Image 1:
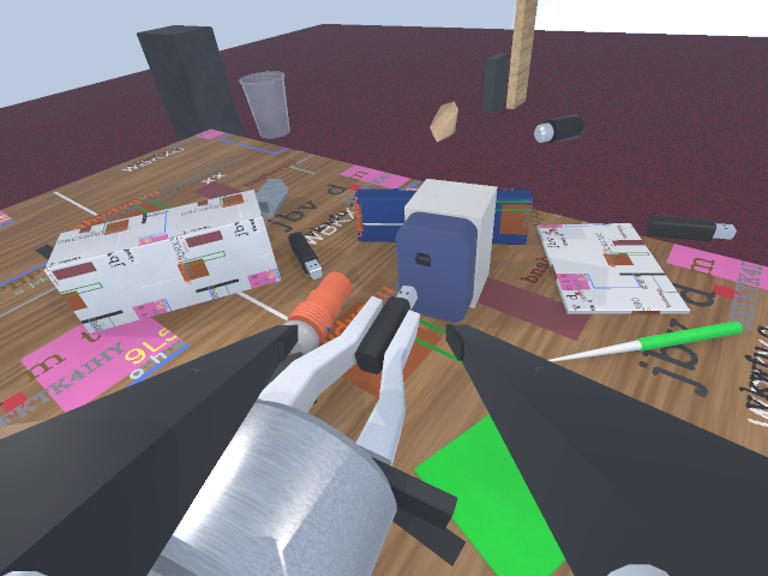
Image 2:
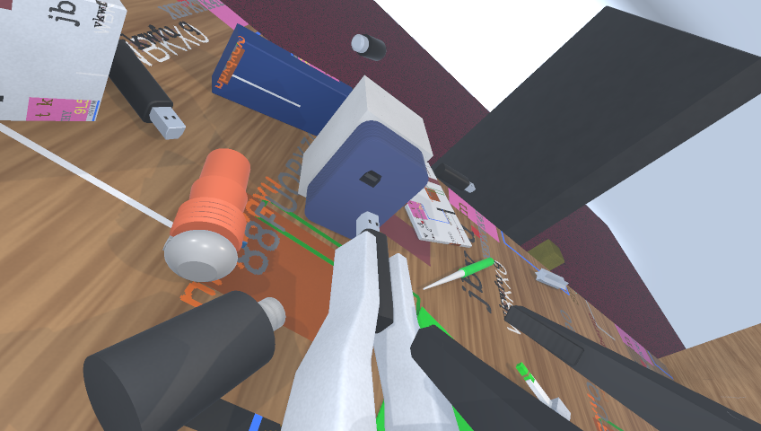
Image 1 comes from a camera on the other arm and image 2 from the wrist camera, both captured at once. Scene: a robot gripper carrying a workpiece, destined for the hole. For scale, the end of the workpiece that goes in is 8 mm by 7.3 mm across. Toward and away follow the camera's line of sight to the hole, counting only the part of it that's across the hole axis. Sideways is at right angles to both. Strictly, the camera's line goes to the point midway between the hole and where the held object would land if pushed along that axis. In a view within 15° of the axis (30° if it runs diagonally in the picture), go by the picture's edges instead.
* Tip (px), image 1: [409, 291]
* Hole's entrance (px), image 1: [423, 259]
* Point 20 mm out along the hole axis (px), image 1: [409, 281]
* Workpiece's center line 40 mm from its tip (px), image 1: [376, 347]
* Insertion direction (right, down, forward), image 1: [0.40, -0.60, 0.69]
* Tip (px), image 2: [368, 218]
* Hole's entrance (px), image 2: [371, 178]
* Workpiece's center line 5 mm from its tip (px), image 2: [368, 226]
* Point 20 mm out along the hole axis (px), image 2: [373, 208]
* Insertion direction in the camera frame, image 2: [-0.07, -0.71, 0.70]
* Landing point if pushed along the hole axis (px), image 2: [366, 185]
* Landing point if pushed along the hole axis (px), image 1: [424, 266]
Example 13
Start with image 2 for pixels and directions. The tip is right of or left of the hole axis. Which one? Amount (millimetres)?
Left, 3 mm
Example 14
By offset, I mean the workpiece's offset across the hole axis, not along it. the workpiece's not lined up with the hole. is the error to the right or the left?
to the left
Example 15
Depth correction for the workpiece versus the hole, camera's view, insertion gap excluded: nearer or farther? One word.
nearer
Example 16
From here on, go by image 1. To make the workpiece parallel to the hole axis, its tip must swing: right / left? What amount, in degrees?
0°
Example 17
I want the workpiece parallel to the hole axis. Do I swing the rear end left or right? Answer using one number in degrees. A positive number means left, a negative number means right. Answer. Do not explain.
0
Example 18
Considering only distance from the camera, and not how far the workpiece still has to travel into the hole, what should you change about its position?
Move it closer to the camera
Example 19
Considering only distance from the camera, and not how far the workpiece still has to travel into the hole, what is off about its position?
It is too far from the camera
